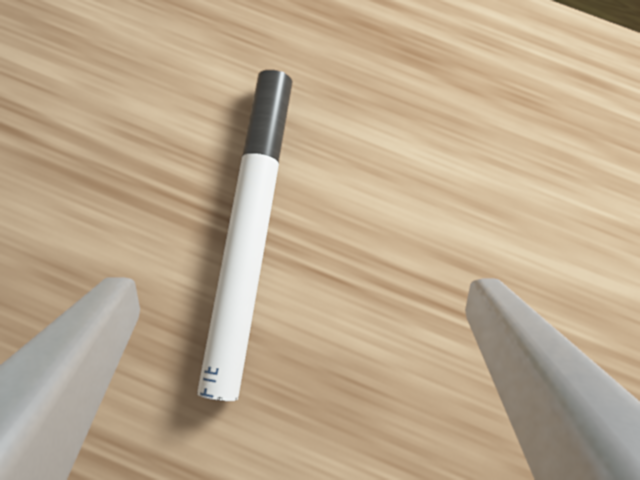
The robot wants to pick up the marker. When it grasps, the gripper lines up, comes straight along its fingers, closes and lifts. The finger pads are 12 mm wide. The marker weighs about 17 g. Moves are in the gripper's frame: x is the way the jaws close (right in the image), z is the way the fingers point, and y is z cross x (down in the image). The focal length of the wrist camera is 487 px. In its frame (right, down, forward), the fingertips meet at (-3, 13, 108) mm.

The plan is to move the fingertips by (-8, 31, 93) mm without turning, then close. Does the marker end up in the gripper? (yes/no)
yes

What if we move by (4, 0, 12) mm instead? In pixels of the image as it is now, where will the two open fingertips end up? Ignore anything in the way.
(169, 267) and (468, 268)

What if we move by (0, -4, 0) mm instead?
(134, 280) and (470, 281)

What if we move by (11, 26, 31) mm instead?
(218, 310) and (459, 311)

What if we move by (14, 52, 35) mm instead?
(236, 365) and (452, 365)

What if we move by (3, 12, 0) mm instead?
(160, 339) and (473, 339)

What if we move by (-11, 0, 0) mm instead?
(84, 296) and (416, 297)
